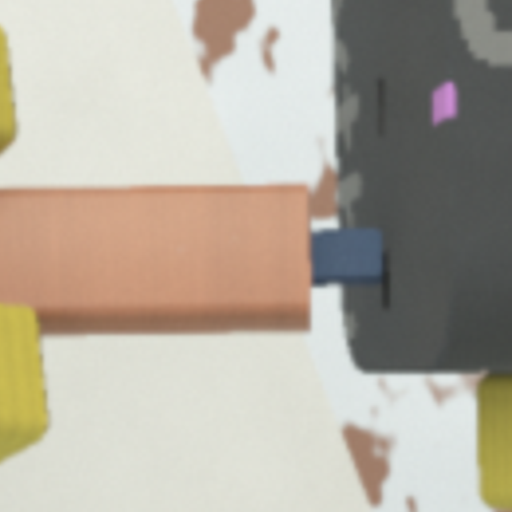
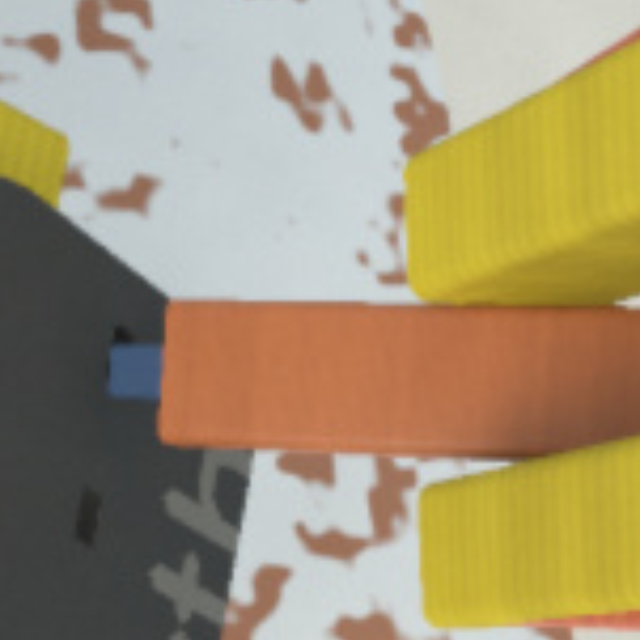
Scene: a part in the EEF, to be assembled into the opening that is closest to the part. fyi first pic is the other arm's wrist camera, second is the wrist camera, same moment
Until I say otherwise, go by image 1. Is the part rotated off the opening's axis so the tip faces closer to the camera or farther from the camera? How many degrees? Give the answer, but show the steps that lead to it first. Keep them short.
If it were straight, the part would be seen about 78° from end-on
It's seen about 89° from end-on
Its rear end leans 89 - 78 = 11° farther from the camera, so its tip points closer to the camera
=> Closer, 11°
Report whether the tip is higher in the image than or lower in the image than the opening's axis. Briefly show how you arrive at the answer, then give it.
Tip at (381, 257), opening at (385, 280)
Gap along the axis ≈ 0.4 mm
Pushed straight in, it lands at (387, 257)
Its miss has a component of 23.6 px up in the image
Scale that way ≈ 14.38 px/mm
Offset = 23.6 / 14.38 = 1.6 mm
=> Higher
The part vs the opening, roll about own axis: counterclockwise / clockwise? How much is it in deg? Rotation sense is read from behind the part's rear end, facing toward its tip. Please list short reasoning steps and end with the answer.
Across its tip, its midline runs from (381, 233) to (381, 281)
Matched to the opening, that would run from (381, 231) to (381, 282)
So it's rolled about 17° counterclockwise
=> Counterclockwise, 17°
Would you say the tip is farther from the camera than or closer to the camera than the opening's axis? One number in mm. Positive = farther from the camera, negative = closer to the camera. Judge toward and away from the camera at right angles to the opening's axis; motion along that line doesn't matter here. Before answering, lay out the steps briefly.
Image 1: tip at (381, 257), opening at (385, 280)
Image 2: tip at (115, 371), opening at (121, 355)
Let g be the gap along the axis, d the offset away from image 1's camera, and s the offset downward in image 1
s ≈ -1.6 mm
In image 1 it looks 0.2 mm out along the axis: 0.98 g + 0.2 d = 0.2
In image 2 it looks 1.1 mm across the axis (down is positive): 0.5 d - 0.87 s = 1.1
Solving: g = 0.3 mm, d = -0.6 mm
=> -0.6
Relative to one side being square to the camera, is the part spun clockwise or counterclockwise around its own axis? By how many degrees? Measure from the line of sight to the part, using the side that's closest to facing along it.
Unclear from this view: somewhere between 11° counterclockwise and 47° counterclockwise. A closer look or another angle would help.
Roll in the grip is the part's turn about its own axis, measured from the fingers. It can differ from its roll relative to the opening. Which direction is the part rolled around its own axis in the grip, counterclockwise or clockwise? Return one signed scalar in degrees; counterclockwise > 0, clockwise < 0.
1
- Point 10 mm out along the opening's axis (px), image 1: (243, 283)
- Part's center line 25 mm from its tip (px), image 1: (22, 262)
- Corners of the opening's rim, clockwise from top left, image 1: (381, 254), (387, 252), (389, 307), (383, 308)
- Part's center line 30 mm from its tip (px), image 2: (528, 385)
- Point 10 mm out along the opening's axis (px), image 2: (238, 346)
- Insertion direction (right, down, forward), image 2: [-0.84, -0.04, 0.54]
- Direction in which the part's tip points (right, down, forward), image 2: [-0.92, -0.10, 0.38]
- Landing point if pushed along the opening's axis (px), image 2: (111, 372)
